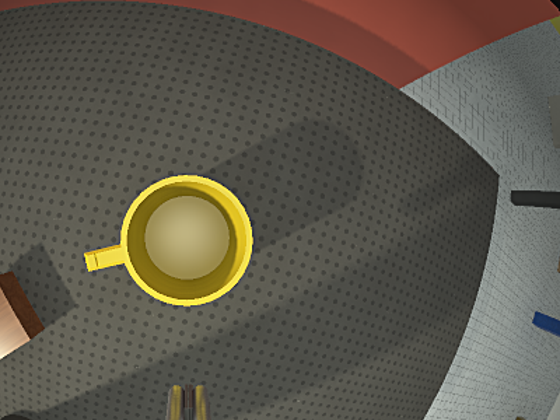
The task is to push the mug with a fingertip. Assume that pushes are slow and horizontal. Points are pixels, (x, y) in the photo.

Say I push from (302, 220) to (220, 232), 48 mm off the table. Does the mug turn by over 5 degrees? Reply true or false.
false
